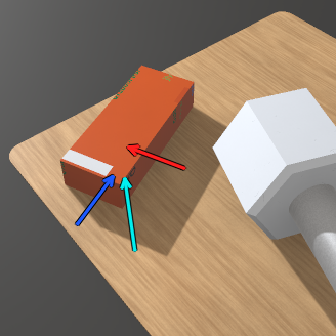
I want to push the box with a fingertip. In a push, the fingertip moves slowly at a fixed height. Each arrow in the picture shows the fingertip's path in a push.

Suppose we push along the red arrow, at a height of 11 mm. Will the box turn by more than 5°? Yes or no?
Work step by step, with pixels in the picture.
The push goes from (184, 168) to (129, 147).
In the picture, it goes mostly left.
The center of mass is at (132, 130).
The push's line passes below the center of mass.
Pushing left, below the center of mass, turns it clockwise.
Answer: Yes
